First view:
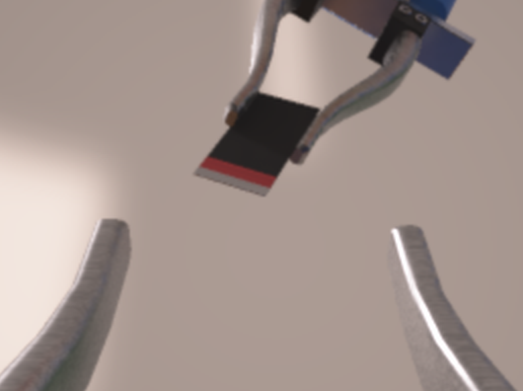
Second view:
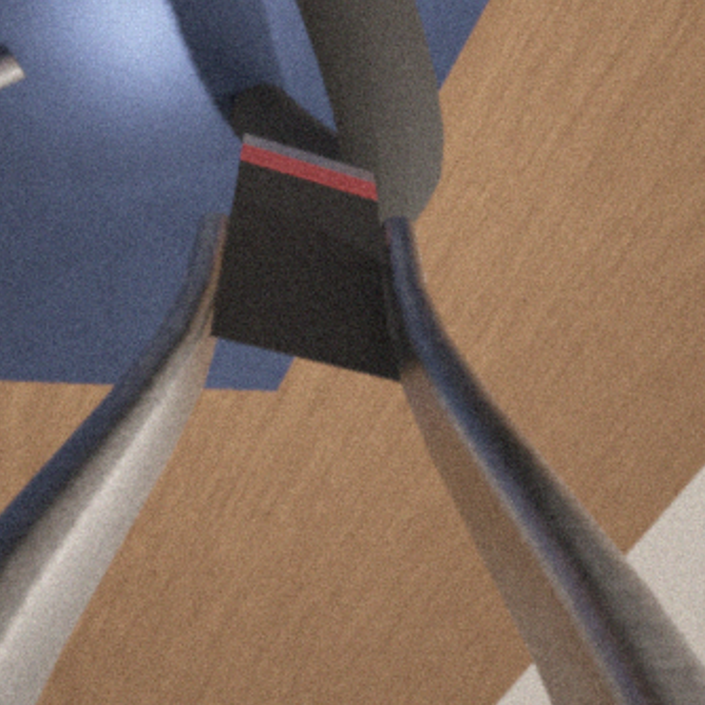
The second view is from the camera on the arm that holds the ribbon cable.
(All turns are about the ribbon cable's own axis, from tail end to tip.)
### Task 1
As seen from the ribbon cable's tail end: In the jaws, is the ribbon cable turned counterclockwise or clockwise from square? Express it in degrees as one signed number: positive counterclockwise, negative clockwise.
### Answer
-18
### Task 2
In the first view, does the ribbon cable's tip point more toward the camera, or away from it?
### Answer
toward
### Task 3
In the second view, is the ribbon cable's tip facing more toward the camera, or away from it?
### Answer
away
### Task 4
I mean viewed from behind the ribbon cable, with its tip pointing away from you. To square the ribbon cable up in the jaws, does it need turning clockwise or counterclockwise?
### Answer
counterclockwise
